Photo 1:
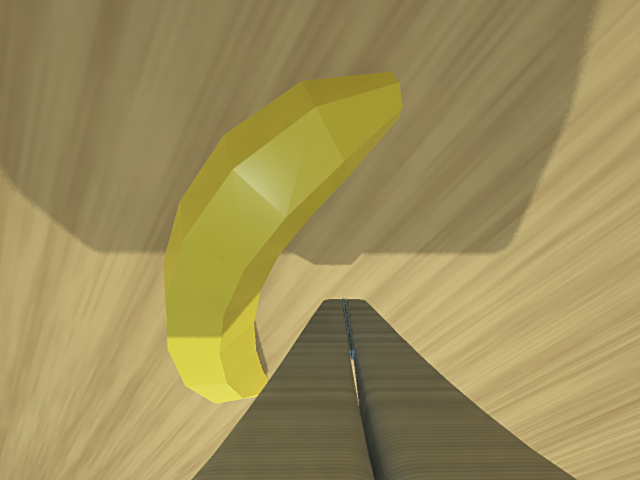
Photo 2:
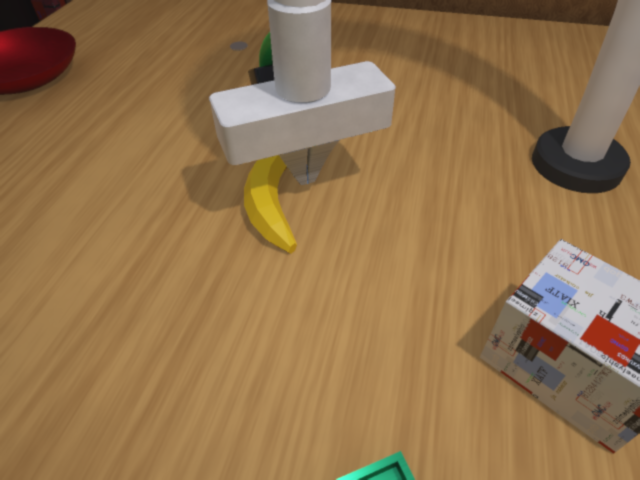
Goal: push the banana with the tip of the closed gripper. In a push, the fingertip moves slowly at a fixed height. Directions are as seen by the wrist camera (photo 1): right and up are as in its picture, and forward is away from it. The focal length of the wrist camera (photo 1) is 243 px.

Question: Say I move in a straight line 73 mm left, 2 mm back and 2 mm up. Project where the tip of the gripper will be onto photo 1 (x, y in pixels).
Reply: (134, 298)

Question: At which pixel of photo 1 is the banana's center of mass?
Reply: (237, 281)

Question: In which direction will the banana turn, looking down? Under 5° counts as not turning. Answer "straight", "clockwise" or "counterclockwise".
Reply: clockwise
